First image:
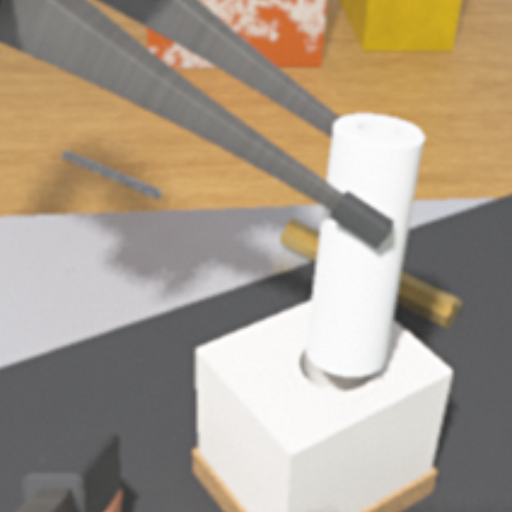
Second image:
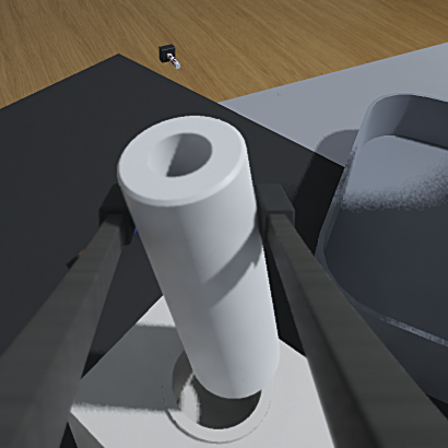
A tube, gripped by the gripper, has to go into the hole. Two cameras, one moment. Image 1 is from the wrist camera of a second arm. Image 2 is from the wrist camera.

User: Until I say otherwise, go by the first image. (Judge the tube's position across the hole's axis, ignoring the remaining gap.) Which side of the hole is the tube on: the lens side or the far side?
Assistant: the lens side

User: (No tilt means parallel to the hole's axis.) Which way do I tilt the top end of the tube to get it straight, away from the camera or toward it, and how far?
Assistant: Toward the camera, 11 degrees

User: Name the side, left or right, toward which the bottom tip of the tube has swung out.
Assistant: left

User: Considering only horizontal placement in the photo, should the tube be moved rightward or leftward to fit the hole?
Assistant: It should be moved leftward.

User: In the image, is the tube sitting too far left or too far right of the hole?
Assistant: Right
